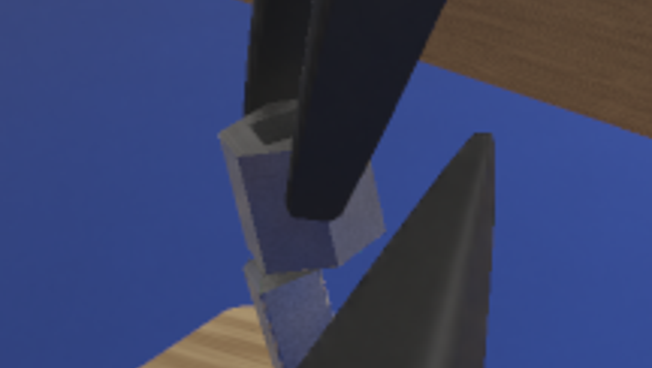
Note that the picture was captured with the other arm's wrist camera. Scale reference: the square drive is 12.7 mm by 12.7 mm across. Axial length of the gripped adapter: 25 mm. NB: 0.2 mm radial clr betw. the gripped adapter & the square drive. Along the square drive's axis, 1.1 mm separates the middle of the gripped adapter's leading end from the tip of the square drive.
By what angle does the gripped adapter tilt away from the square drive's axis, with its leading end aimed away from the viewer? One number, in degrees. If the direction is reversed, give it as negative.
-1.7

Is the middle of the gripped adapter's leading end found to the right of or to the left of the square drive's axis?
Right

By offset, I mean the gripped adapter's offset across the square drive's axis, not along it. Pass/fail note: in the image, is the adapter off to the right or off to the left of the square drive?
Off to the right
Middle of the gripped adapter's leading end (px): (316, 240)
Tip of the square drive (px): (278, 259)
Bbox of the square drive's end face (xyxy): [245, 239, 311, 281]
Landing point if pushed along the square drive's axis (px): (317, 244)
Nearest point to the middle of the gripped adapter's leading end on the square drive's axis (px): (277, 254)
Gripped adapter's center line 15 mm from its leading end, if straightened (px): (297, 173)
